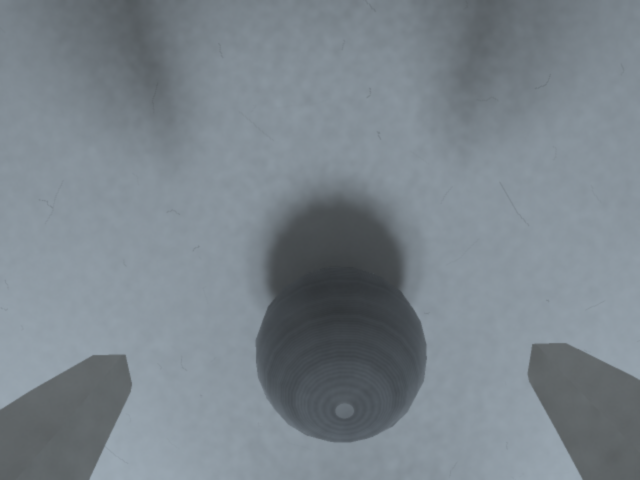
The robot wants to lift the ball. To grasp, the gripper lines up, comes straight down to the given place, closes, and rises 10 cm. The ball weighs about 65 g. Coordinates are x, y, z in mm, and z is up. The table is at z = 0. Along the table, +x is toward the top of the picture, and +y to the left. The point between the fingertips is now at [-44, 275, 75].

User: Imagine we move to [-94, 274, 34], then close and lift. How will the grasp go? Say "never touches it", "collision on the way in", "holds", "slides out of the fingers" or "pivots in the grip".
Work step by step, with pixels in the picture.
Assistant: Open fingertips: [195, 413] and [461, 406]
Their height above the table: 34 mm
Way in: clear.
The fingers overlap it by 20 mm from their tips.
They meet a corner or a slope.
That's too steep for friction to hold.
Answer: slides out of the fingers

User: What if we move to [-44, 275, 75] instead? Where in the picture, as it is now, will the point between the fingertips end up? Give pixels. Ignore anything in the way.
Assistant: [326, 364]

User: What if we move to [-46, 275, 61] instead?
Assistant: [327, 339]
